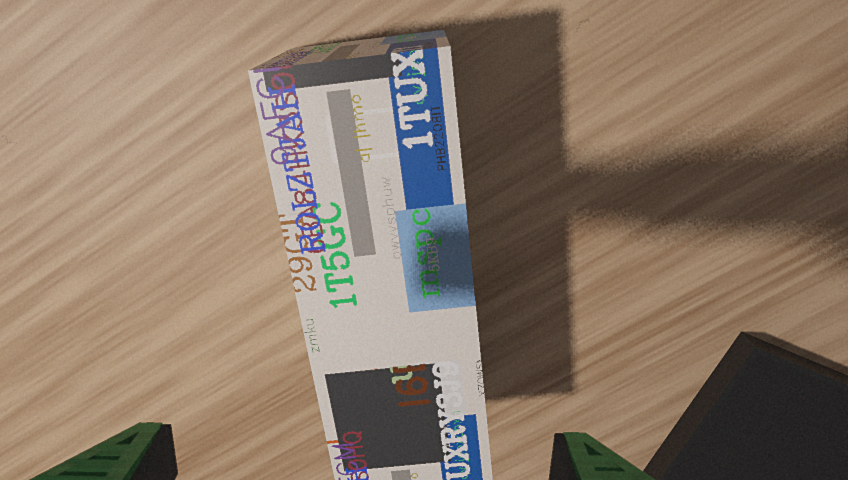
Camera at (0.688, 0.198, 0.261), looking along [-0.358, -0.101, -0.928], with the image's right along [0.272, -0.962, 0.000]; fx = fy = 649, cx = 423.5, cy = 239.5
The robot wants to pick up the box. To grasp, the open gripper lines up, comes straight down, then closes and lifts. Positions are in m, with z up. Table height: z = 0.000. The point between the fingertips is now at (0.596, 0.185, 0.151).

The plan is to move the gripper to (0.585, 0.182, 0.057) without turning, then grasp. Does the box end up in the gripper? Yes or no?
Yes
